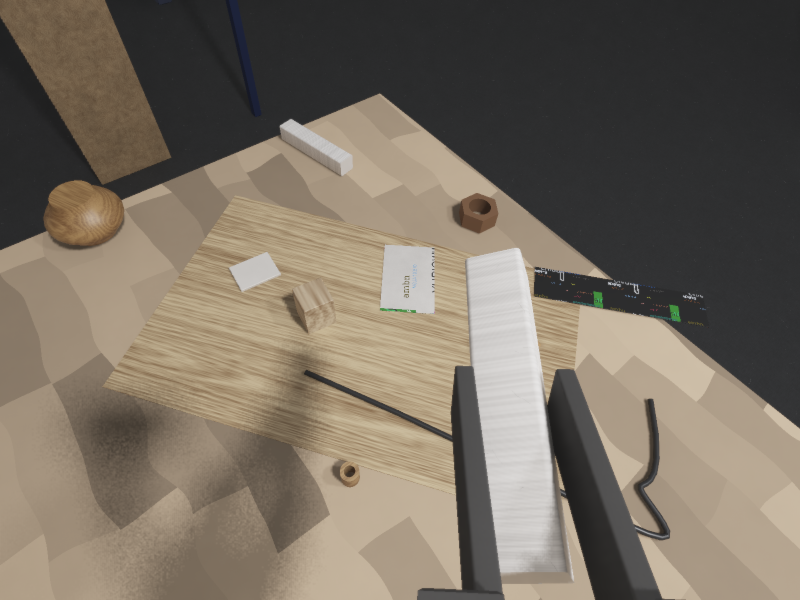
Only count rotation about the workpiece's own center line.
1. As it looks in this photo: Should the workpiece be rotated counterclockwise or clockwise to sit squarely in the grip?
clockwise
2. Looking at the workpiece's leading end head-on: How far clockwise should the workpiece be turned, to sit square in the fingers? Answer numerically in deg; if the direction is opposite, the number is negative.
-21
